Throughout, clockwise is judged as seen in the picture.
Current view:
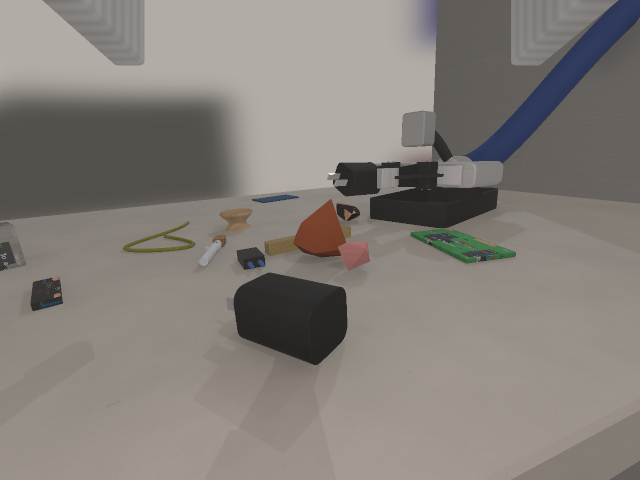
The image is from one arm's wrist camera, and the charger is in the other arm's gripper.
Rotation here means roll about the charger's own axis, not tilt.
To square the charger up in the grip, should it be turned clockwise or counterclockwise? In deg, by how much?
27 deg counterclockwise
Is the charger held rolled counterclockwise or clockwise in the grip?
Clockwise
